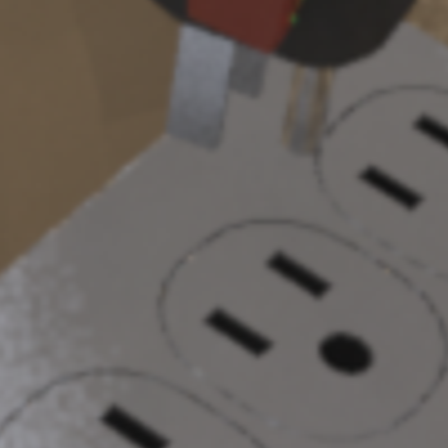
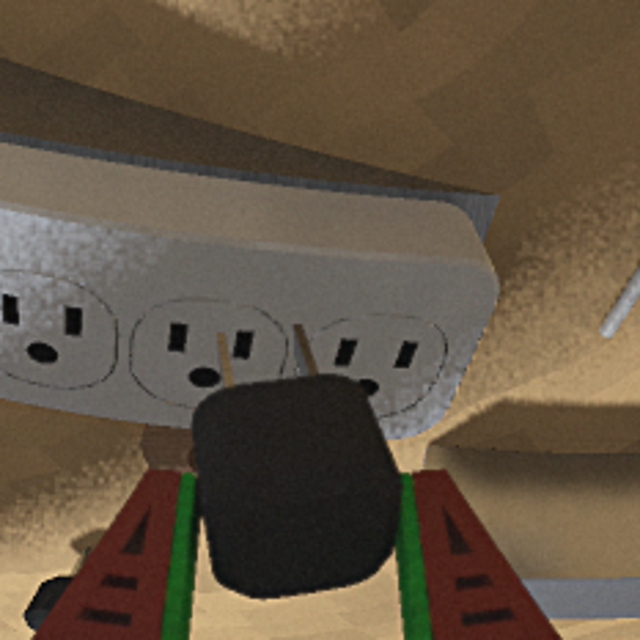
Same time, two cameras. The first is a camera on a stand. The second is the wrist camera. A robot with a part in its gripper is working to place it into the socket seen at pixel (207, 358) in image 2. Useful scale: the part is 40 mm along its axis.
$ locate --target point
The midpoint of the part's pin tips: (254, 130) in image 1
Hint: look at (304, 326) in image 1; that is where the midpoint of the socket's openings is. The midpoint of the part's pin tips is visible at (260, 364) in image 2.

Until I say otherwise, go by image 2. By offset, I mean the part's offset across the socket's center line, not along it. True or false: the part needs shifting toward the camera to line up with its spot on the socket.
False

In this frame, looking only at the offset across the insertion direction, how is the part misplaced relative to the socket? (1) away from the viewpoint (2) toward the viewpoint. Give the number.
2

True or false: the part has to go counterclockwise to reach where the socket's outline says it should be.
False.

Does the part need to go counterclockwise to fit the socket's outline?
No

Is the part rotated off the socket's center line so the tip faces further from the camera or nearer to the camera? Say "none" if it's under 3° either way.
Further

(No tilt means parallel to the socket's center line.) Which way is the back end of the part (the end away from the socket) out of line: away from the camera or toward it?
Toward it

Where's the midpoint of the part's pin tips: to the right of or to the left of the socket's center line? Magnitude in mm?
Right, 10 mm

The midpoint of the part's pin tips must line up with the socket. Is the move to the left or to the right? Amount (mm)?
Left, 10 mm

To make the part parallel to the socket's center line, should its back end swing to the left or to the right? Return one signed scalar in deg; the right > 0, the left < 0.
-7
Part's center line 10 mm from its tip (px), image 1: (266, 59)
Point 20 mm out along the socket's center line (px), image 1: (340, 207)
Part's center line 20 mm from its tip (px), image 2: (281, 446)
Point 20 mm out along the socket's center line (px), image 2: (205, 436)
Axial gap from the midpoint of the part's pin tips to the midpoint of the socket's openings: 15 mm
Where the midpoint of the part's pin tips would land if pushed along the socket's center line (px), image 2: (258, 305)
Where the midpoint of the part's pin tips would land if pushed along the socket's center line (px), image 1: (229, 220)

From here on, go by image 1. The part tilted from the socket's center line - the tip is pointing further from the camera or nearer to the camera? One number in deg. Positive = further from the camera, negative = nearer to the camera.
-8

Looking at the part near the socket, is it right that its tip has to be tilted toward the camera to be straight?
No
